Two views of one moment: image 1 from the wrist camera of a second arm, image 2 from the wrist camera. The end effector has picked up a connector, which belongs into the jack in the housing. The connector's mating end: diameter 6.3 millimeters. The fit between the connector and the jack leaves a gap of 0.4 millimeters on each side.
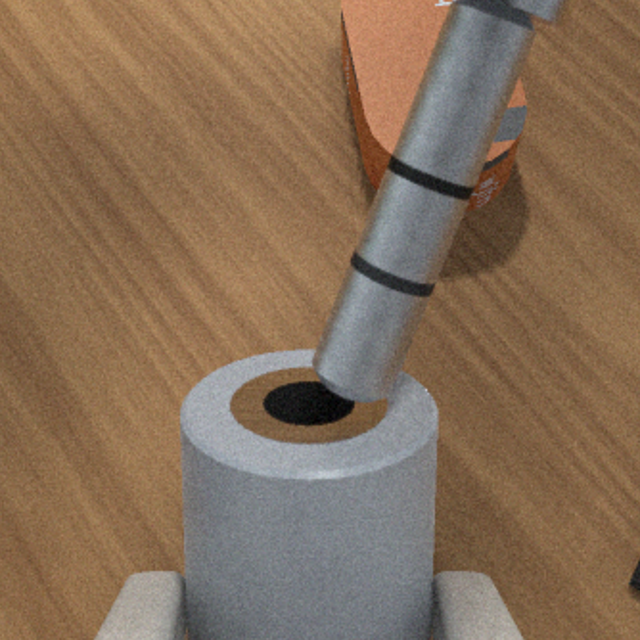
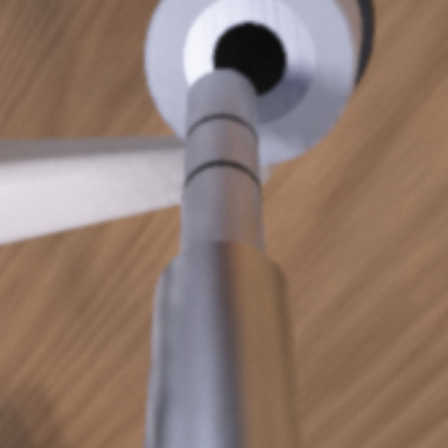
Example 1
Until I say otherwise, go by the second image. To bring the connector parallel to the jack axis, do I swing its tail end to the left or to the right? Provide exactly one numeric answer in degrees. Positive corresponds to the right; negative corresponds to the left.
-6
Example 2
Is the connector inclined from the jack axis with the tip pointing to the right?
No
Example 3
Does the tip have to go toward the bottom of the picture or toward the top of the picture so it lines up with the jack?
Up
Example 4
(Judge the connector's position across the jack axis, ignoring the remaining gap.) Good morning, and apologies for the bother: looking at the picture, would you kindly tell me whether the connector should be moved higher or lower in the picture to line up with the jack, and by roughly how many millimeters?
Higher, by 3.1 mm
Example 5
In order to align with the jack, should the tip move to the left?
No
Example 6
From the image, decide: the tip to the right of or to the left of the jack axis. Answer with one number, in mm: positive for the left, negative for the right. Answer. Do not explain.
2.3
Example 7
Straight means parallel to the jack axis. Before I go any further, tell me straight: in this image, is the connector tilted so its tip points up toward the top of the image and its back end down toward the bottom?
Yes
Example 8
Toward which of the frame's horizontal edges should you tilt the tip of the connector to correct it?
Toward the bottom edge
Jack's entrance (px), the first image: (308, 403)
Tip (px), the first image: (347, 387)
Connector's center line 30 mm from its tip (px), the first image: (499, 4)
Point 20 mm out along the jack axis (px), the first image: (308, 152)
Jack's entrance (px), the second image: (249, 59)
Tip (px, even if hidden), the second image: (221, 96)
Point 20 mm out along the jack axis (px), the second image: (225, 88)
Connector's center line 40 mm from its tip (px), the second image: (223, 398)
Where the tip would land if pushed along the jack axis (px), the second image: (224, 92)
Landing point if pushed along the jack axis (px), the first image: (346, 420)
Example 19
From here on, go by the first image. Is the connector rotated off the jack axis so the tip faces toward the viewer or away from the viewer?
Toward
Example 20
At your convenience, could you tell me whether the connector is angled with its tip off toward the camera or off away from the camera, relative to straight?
Toward
